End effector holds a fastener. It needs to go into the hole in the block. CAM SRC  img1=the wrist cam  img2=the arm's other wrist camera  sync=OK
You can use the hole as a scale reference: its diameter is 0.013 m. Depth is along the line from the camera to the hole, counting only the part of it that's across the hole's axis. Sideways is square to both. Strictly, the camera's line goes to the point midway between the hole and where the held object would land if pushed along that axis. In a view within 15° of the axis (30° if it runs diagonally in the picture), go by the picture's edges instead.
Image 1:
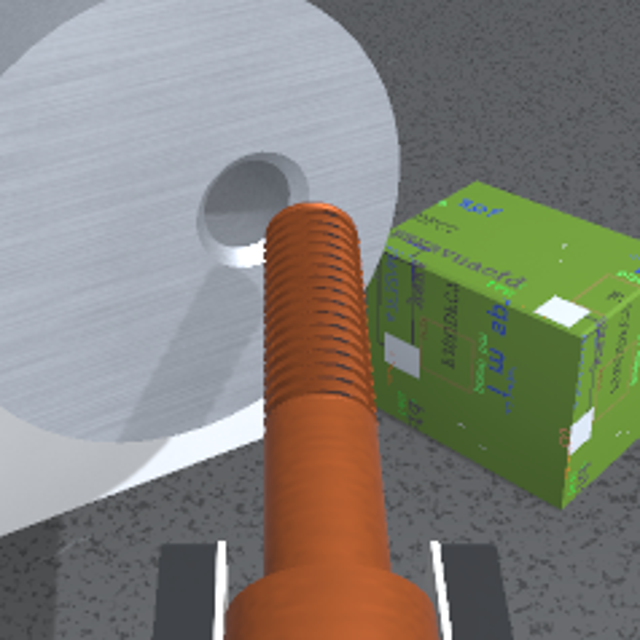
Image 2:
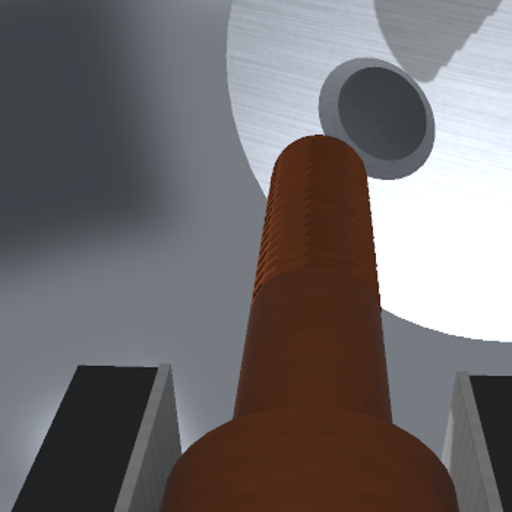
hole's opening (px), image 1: (254, 210)
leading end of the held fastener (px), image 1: (311, 236)
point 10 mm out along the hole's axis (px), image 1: (290, 242)
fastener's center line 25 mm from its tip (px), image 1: (318, 385)
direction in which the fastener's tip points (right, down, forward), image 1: [0.00, -0.65, 0.76]
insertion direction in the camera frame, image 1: [-0.46, -0.44, 0.77]
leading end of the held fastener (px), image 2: (318, 179)
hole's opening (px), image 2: (374, 122)
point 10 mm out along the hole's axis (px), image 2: (339, 158)
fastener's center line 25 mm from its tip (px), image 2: (316, 285)
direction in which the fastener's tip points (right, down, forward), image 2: [0.01, -0.59, 0.80]
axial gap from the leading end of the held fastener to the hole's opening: 0.0127 m
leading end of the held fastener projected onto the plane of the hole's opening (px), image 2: (364, 132)
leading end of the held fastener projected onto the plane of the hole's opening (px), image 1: (263, 195)
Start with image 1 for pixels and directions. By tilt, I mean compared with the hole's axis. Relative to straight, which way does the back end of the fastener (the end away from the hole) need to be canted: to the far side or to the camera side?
Far side
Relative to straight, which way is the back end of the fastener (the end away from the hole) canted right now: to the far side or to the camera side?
Camera side
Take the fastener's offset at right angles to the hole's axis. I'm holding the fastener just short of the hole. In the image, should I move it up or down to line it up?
down
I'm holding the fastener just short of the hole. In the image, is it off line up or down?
up
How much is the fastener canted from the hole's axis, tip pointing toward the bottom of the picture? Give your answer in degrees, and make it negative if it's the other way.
-28
